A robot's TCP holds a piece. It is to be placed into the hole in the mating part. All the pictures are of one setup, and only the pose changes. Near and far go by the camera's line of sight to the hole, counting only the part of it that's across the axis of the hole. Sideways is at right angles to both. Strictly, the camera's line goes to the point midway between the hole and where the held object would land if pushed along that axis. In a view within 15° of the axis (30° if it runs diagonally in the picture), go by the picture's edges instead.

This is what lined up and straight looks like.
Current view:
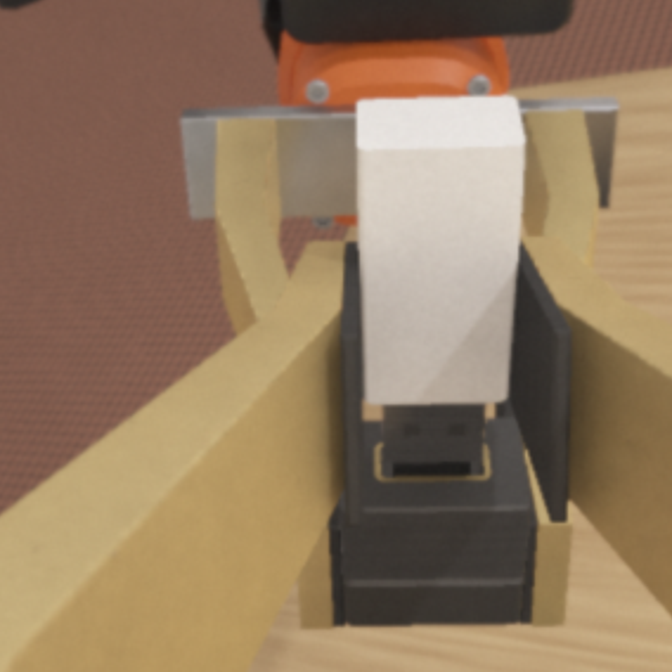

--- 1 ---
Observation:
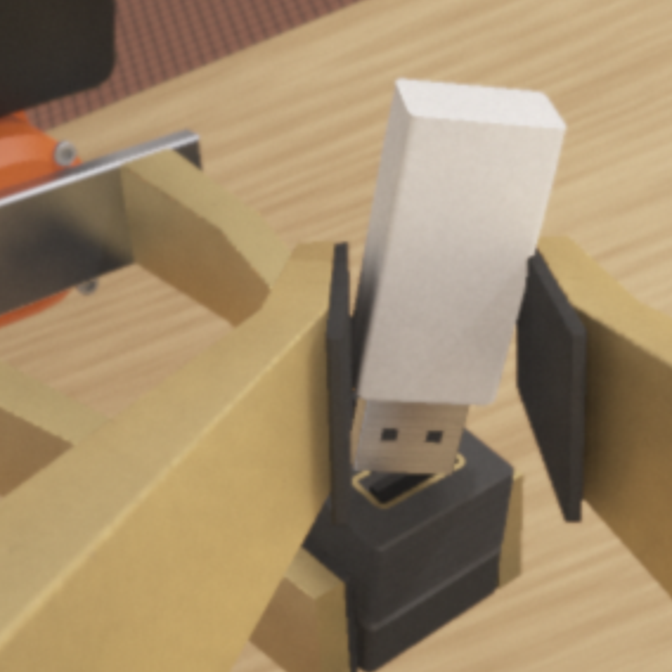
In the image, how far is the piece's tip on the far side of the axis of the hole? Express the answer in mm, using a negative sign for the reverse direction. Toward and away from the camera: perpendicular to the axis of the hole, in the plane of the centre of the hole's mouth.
-2.0

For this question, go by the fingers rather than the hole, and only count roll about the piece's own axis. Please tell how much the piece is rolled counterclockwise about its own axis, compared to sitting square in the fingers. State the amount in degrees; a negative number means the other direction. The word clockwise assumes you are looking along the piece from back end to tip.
8

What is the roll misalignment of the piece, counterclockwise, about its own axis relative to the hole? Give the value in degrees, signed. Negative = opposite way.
-32

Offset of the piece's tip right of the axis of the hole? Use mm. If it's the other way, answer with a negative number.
-1.1

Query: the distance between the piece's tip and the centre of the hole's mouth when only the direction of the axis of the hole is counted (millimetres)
3.3 mm

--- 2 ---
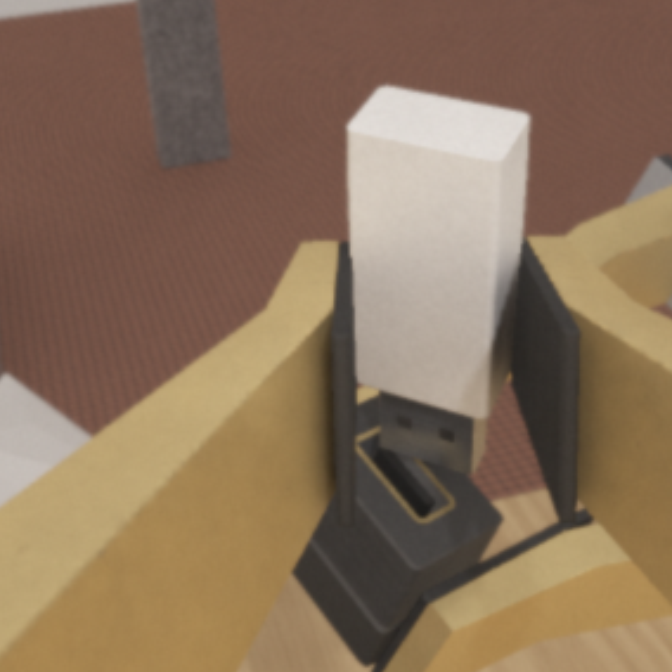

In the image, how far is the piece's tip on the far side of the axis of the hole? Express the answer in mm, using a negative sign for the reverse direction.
3.3

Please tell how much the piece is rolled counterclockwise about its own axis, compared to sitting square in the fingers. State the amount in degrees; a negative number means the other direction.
-24

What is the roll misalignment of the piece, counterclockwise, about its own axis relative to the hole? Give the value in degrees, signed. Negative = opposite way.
27

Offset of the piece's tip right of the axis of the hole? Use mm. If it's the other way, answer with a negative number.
1.9

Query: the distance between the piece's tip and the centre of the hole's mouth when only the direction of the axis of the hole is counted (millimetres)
2.4 mm

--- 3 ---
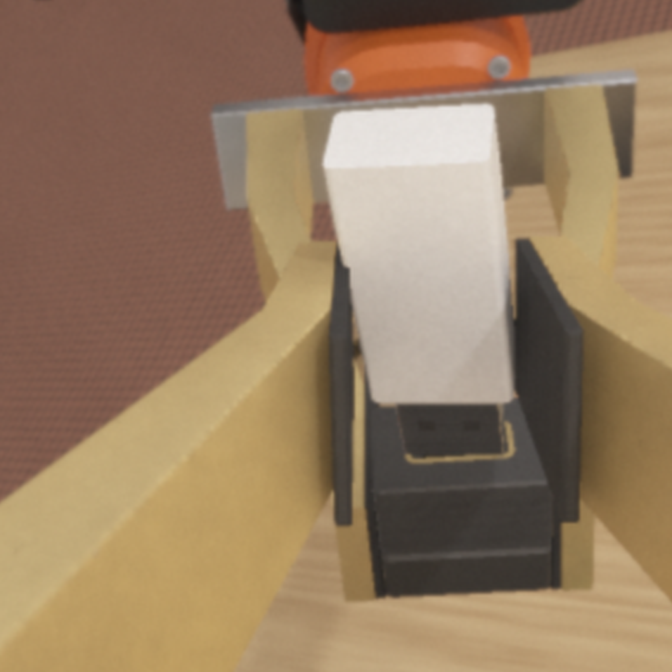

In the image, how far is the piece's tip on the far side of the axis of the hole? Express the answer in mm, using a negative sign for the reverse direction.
-6.7

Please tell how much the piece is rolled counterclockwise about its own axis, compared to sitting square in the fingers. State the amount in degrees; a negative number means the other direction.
-8

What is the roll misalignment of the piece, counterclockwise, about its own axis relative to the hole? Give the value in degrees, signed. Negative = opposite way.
-8

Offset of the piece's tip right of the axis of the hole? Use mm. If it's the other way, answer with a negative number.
-0.4

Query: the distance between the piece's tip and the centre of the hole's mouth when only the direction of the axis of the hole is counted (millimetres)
7.5 mm

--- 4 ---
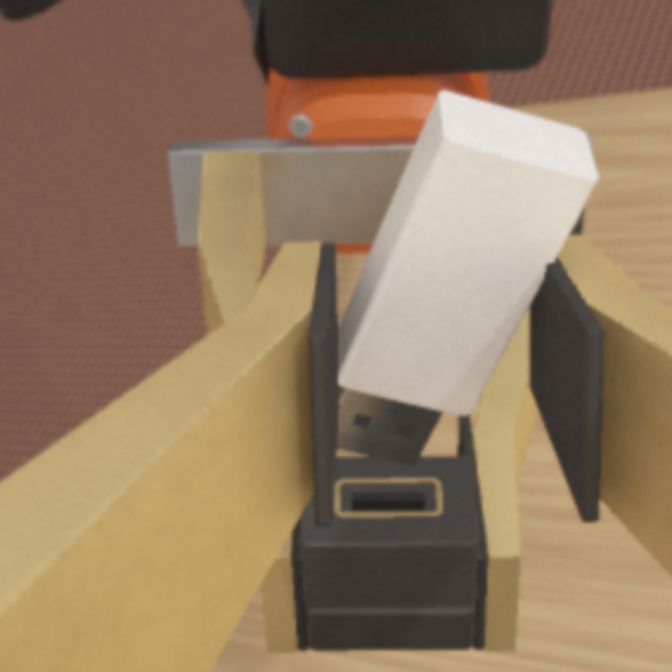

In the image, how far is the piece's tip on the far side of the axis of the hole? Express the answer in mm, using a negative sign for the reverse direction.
-3.4

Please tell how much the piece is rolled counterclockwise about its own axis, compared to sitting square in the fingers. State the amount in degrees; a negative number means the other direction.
0

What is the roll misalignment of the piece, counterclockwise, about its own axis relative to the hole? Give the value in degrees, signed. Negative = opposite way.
0

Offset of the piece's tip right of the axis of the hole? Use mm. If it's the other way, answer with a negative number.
-2.5

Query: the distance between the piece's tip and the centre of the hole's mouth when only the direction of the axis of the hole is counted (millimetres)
13.7 mm

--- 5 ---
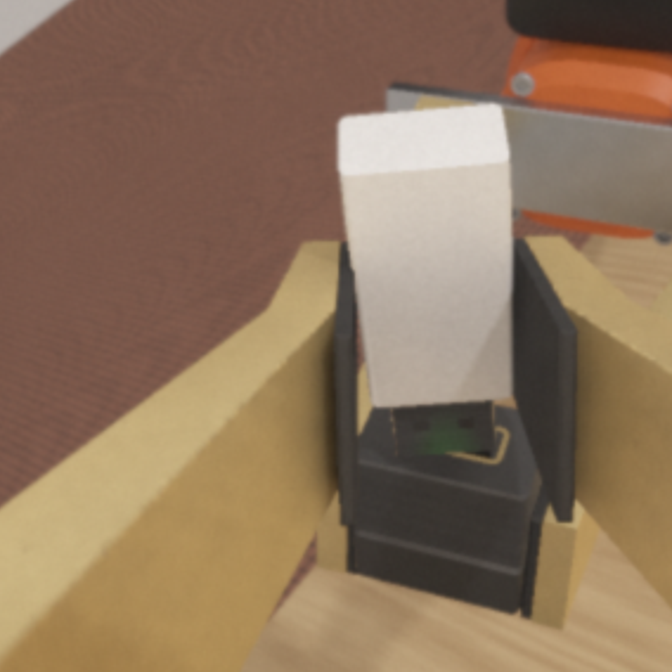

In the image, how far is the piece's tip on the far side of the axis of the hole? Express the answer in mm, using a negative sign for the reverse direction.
-4.1

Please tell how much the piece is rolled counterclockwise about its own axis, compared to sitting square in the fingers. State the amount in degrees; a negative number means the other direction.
0

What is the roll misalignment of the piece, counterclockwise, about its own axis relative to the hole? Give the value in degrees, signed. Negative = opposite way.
19

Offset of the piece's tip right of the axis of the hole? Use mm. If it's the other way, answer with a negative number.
-0.8

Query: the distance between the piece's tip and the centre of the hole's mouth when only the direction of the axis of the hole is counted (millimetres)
3.4 mm

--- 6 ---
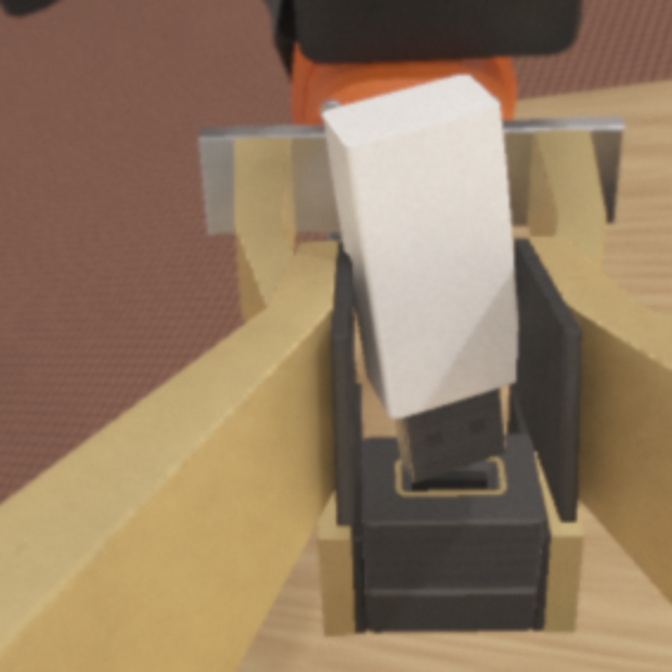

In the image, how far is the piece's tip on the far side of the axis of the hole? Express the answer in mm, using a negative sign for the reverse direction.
-5.9

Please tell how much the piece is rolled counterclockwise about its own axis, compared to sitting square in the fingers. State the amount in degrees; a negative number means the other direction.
17

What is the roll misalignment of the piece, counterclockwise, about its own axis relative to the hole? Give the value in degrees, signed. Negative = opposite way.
17

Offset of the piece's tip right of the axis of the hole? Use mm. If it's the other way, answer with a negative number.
0.4

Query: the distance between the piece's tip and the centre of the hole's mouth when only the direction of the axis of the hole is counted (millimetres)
9.9 mm

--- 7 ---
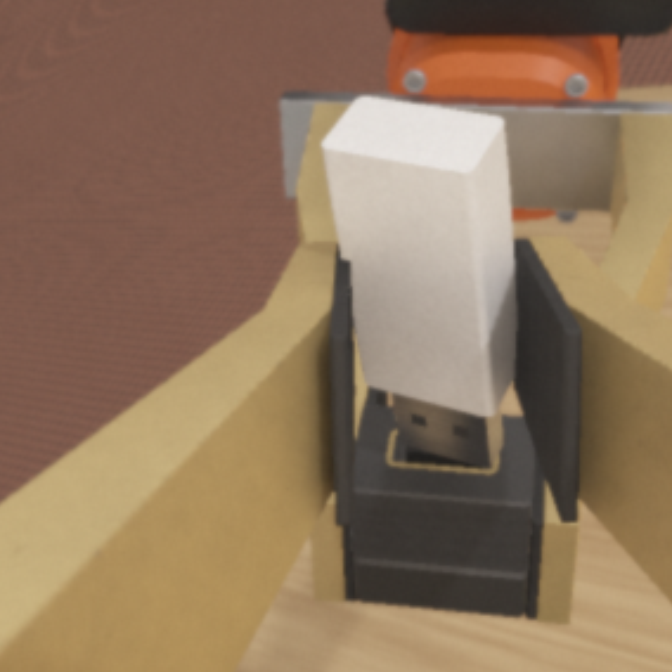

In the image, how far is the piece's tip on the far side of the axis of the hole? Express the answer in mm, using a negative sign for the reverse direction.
-2.9

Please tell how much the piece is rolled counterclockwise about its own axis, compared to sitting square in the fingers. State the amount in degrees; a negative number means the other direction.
-26

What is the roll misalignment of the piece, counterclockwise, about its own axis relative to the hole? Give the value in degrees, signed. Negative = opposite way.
-18

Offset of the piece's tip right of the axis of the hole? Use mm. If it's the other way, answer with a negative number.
0.9

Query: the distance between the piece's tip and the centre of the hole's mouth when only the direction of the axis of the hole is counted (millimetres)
4.5 mm
